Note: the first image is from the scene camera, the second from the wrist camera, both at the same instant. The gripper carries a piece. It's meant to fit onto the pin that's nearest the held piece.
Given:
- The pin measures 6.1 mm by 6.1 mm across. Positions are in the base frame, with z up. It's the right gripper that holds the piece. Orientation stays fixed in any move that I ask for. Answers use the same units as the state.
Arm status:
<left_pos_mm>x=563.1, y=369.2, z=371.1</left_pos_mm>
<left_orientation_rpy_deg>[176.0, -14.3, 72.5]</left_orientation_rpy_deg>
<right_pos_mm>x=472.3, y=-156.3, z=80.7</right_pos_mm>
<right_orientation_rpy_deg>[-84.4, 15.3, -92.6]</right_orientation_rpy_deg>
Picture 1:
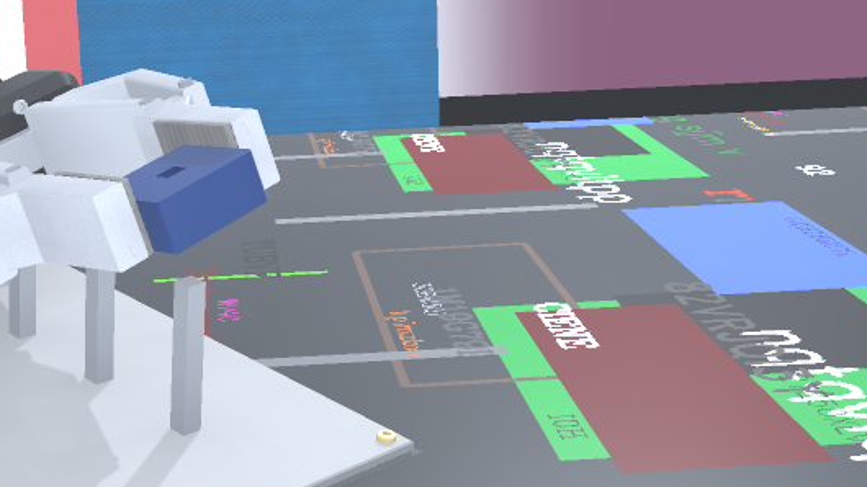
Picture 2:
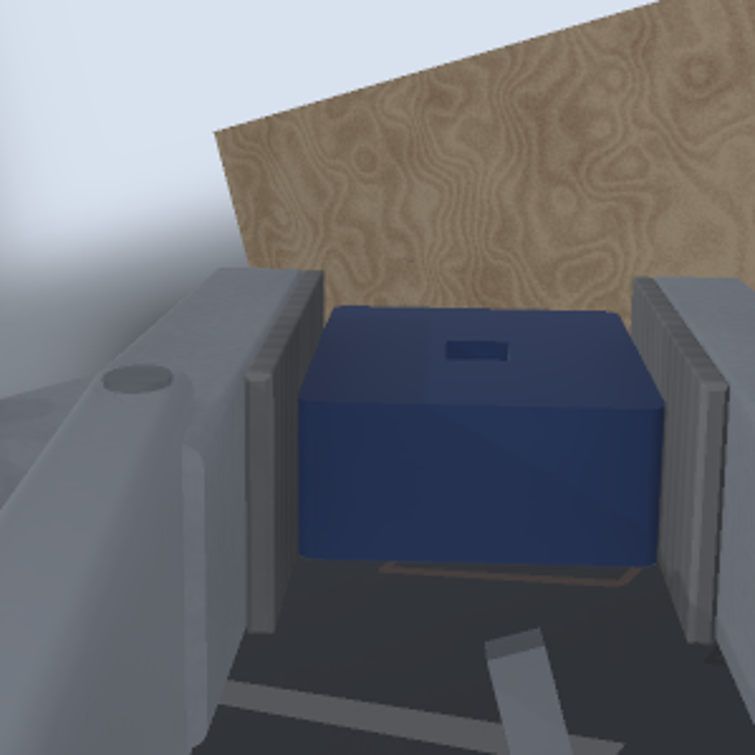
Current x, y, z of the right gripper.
x=472.3, y=-156.3, z=80.7
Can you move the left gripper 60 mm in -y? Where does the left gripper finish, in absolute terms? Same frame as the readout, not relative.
x=563.1, y=309.2, z=371.1
